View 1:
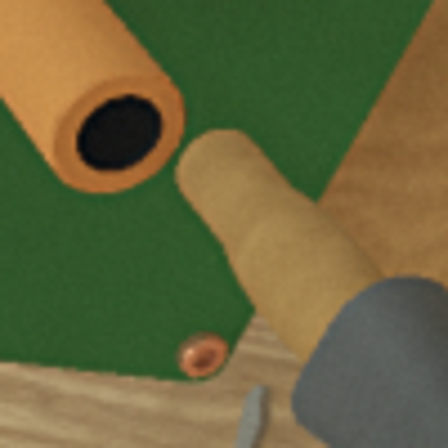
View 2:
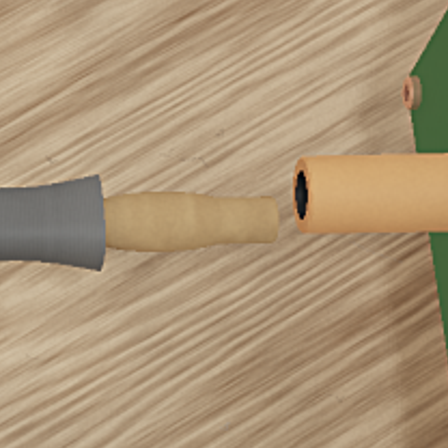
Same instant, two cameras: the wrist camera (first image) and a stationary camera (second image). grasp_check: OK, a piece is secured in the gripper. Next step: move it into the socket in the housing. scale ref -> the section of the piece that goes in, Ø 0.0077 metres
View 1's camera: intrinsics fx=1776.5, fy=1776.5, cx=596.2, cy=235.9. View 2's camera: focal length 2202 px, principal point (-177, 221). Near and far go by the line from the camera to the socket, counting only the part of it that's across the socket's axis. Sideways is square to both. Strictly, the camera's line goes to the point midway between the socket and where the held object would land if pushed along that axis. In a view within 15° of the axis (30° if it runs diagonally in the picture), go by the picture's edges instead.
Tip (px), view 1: (215, 164)
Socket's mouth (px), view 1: (120, 134)
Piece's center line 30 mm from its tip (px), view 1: (380, 365)
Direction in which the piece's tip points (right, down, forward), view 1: [-0.57, -0.56, 0.61]
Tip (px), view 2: (273, 219)
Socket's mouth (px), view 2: (301, 194)
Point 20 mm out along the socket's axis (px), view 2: (178, 197)
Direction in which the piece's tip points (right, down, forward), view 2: [1.00, -0.02, 0.03]
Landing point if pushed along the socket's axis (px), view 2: (290, 219)
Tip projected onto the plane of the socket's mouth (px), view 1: (201, 147)
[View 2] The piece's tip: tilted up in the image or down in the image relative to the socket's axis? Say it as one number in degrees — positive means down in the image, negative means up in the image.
0
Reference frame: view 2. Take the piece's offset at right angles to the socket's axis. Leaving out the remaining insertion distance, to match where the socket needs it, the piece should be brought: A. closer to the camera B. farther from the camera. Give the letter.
A
